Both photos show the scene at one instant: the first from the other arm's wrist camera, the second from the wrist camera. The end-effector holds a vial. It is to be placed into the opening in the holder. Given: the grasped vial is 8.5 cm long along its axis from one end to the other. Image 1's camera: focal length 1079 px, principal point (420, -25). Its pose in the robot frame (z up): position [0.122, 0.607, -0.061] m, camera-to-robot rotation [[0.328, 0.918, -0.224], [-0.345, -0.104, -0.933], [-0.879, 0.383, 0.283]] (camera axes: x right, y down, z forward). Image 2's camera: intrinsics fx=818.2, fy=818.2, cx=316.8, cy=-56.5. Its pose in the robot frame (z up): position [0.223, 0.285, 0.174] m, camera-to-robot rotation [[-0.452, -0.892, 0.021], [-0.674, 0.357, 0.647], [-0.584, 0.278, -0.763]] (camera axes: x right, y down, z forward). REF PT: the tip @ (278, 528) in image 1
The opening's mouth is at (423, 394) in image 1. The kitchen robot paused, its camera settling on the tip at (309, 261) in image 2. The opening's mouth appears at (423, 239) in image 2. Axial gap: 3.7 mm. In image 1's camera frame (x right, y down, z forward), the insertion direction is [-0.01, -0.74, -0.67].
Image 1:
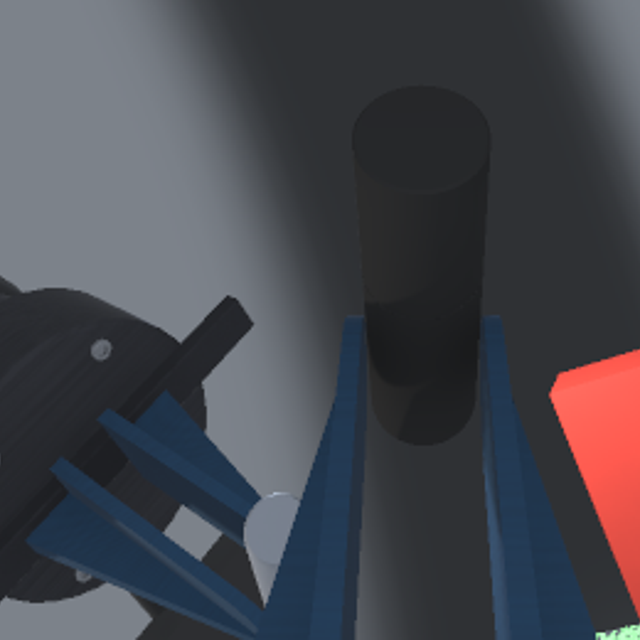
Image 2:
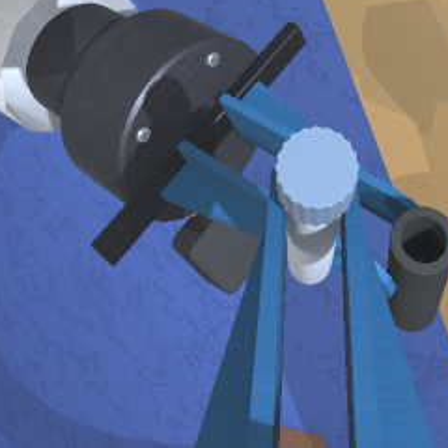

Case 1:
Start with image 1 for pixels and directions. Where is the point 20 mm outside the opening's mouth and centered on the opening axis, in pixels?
(424, 448)
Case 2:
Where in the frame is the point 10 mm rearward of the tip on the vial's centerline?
(282, 545)
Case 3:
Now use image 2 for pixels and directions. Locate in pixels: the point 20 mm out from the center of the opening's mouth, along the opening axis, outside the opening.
(429, 213)
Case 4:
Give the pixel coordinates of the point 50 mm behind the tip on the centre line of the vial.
(313, 215)
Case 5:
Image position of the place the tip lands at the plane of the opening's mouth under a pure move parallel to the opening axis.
(310, 265)
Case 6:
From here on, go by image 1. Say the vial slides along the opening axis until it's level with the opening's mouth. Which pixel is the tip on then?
(276, 518)
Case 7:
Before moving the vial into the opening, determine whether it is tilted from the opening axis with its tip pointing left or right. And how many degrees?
right, 1°
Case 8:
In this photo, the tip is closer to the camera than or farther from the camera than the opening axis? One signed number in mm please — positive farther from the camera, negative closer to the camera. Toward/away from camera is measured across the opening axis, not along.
-16.2
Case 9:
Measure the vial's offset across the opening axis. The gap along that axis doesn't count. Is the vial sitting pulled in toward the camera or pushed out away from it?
Pulled in toward the camera, 16.2 mm.
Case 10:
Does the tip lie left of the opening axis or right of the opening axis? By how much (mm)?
left, 25.5 mm
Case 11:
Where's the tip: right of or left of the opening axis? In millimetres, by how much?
left, 25.5 mm
